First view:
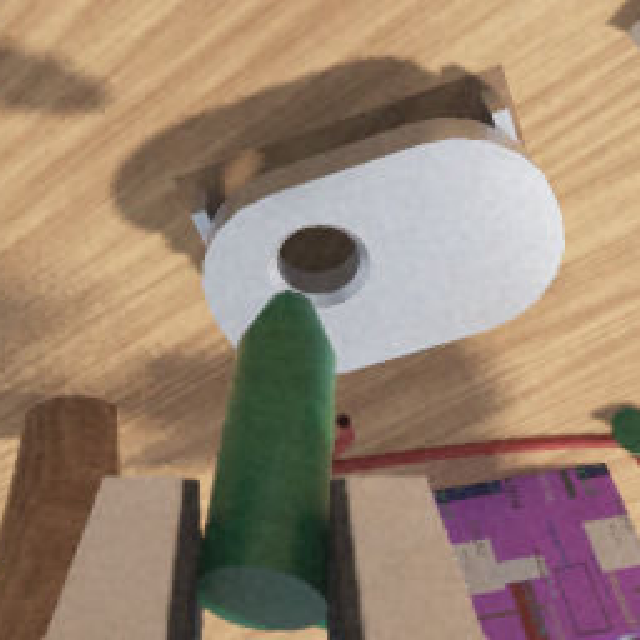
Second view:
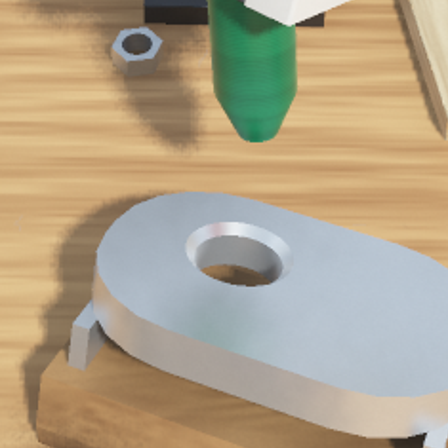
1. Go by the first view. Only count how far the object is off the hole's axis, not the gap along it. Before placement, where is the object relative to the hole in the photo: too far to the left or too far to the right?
It's too far to the left.
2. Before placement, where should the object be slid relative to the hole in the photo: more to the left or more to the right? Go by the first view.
It should be slid more to the right.
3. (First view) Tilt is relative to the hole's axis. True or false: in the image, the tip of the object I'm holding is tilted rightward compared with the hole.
True
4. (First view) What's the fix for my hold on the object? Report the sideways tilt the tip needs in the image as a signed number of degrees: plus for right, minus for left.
-8°
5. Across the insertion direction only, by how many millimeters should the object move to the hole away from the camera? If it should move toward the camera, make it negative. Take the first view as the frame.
+8 mm
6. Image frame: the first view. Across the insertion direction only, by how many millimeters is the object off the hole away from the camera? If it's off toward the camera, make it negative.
-8 mm
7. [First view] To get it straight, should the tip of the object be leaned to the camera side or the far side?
Lean it 8° to the far side.
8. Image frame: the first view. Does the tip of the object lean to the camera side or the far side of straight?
It leans to the camera side, by 8°.
